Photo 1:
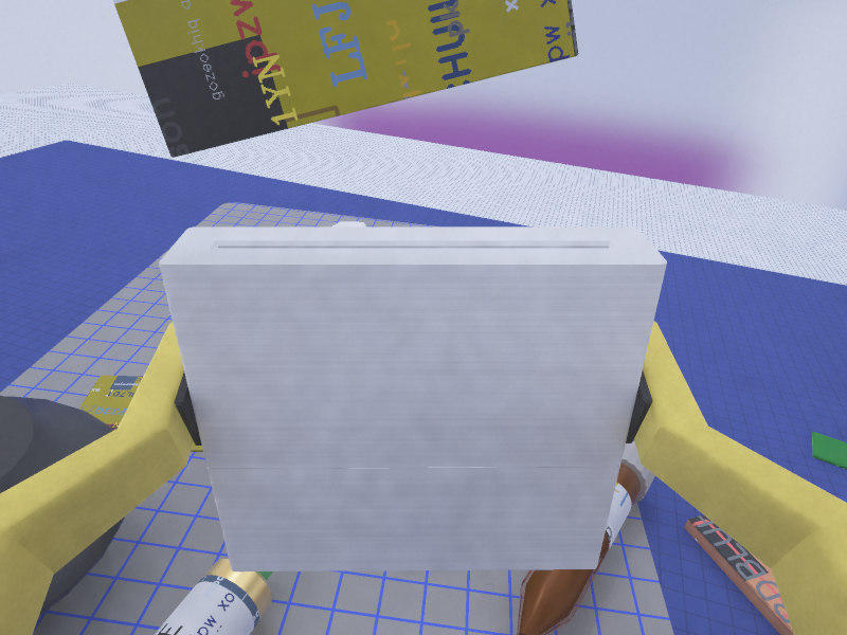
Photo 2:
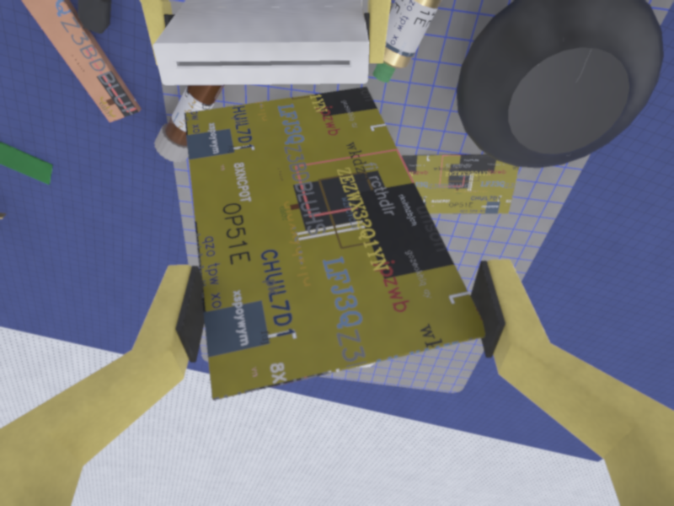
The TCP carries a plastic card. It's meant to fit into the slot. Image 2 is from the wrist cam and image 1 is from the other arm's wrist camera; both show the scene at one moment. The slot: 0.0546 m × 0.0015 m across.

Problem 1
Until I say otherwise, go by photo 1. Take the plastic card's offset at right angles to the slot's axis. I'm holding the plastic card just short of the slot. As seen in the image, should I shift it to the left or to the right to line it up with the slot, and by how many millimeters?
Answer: To the right, 5.5 mm
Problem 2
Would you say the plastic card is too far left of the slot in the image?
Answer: Yes
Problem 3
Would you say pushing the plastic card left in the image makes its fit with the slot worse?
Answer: Yes
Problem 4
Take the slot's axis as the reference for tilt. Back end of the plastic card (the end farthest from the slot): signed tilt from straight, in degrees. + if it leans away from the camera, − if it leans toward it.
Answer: 10.3°
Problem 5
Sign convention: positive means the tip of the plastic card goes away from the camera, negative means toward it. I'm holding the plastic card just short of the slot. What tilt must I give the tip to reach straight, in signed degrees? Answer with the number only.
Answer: 10.3
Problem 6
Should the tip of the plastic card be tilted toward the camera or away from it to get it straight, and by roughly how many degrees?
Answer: Away from the camera, 10.3°
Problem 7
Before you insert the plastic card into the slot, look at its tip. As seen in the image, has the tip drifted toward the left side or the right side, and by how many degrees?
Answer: The right side, 13.0 degrees
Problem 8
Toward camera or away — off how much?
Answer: 4.0 mm away from the camera.
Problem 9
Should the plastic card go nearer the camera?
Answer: Yes
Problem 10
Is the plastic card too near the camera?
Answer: No
